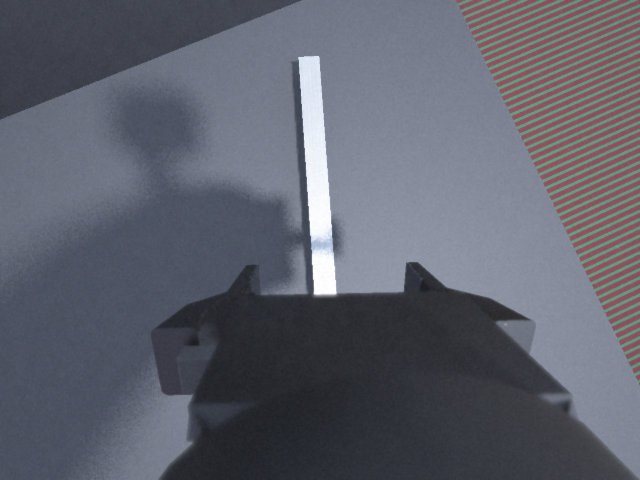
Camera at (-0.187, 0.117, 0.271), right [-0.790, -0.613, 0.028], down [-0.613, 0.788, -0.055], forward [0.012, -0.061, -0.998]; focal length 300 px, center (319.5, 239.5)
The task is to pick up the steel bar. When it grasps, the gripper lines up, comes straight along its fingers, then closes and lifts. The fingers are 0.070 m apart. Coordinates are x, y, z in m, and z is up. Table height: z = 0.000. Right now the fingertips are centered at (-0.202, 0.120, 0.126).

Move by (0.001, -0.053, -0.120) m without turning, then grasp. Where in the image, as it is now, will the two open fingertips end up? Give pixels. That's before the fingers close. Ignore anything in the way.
(319, 222) and (397, 221)

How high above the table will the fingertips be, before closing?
0.006 m

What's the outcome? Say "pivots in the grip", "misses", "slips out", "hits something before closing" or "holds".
hits something before closing

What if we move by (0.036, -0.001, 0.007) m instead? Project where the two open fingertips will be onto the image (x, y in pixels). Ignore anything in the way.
(196, 232) and (348, 230)

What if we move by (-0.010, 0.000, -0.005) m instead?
(276, 292) and (416, 290)

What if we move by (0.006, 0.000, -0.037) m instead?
(262, 270) and (377, 268)

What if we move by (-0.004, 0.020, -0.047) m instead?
(258, 303) and (367, 301)
